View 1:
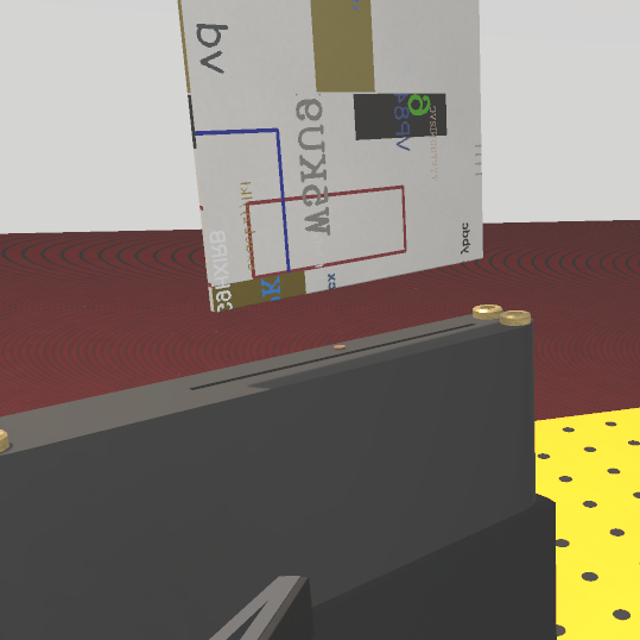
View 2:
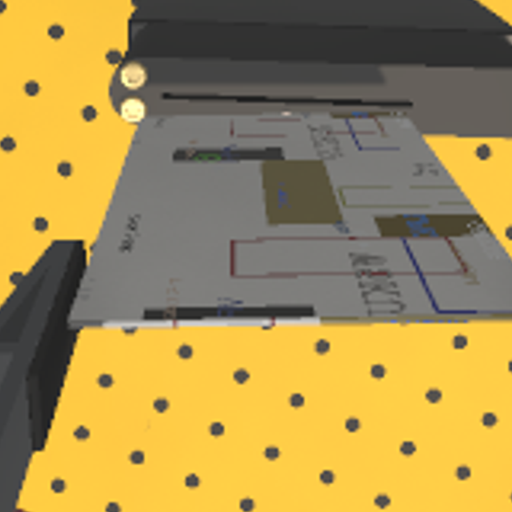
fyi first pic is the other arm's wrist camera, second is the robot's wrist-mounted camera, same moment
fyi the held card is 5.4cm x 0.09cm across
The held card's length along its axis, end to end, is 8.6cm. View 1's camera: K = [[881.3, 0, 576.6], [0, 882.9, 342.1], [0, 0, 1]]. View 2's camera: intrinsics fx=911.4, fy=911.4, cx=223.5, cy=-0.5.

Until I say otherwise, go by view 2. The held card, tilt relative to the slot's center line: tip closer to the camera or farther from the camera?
Farther

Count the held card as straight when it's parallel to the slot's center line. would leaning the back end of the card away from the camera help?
yes

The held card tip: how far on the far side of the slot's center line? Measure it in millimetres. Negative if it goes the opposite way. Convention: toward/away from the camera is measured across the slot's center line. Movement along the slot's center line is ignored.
-0.5

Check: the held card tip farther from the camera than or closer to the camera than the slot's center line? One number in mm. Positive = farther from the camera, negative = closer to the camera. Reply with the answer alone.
-0.5

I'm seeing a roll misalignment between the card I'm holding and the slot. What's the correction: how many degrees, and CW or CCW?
3° CW

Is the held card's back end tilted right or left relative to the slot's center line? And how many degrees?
Right, 1 degree

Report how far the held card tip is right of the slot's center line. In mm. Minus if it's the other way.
-3.6

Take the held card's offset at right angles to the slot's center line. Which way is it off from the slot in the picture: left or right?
Left
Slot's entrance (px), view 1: (351, 352)
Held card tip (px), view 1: (365, 281)
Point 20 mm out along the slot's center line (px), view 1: (343, 232)
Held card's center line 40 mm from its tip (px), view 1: (351, 25)
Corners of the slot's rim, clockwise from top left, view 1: (195, 386), (468, 324), (472, 325), (199, 388)
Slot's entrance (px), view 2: (287, 100)
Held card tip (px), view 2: (272, 116)
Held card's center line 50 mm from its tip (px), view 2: (288, 204)
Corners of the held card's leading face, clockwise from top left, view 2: (146, 116), (397, 111), (397, 115), (147, 120)
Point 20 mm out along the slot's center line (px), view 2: (291, 129)
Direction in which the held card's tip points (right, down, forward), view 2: [0.00, -0.14, 0.99]
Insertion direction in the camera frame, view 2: [0.02, -0.18, 0.98]
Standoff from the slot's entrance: 11.4 mm
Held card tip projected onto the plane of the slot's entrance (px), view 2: (270, 100)
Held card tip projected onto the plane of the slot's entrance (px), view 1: (369, 348)

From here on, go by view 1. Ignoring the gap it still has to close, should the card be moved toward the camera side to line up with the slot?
Yes
